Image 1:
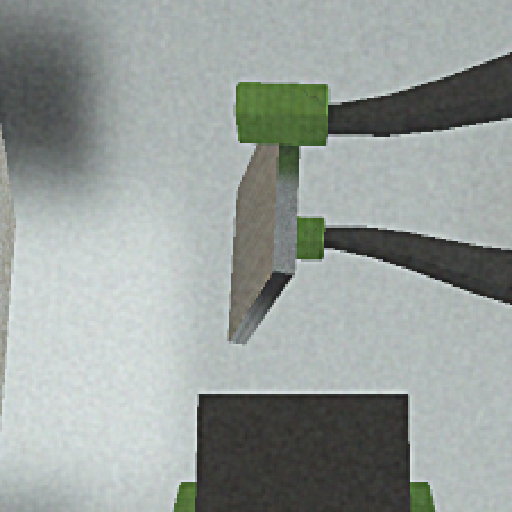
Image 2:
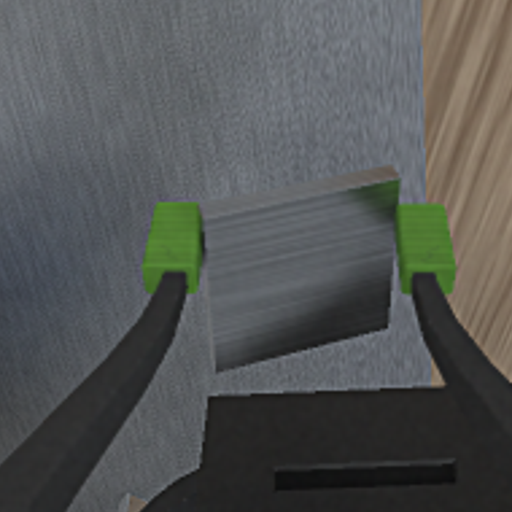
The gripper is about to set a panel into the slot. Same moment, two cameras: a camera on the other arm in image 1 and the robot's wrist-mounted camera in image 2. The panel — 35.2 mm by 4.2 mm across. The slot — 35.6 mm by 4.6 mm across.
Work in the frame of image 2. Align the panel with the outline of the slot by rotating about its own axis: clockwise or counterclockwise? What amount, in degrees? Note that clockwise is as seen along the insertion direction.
Clockwise, 19.3°

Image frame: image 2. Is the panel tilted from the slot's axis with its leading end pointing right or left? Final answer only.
Left

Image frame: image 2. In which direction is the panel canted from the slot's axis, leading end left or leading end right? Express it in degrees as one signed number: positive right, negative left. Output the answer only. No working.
-3.5

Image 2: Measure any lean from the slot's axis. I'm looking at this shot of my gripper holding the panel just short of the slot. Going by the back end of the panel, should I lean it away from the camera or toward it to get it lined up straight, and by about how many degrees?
Away from the camera, 2.0°

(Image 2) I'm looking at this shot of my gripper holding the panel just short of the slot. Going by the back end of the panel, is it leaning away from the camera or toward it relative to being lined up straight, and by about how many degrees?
Toward the camera, 2.0°

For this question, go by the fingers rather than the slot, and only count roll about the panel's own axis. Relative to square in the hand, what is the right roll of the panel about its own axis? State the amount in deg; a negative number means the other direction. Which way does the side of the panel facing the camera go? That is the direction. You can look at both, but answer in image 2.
19.3

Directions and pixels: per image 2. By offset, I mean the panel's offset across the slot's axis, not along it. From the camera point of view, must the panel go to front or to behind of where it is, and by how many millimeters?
To front, 14.2 mm
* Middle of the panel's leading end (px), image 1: (257, 311)
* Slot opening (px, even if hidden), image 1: (325, 436)
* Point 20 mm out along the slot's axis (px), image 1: (325, 345)
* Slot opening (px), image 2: (364, 474)
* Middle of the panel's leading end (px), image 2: (301, 343)
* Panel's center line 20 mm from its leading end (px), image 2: (301, 267)
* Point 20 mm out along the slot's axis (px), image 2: (362, 406)
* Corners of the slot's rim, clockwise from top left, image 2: (274, 468), (452, 461), (455, 480), (274, 488)
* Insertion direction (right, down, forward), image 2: [0.04, 0.81, 0.58]
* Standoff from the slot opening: 23.0 mm
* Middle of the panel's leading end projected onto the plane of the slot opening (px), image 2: (307, 421)
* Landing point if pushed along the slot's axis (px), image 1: (256, 424)
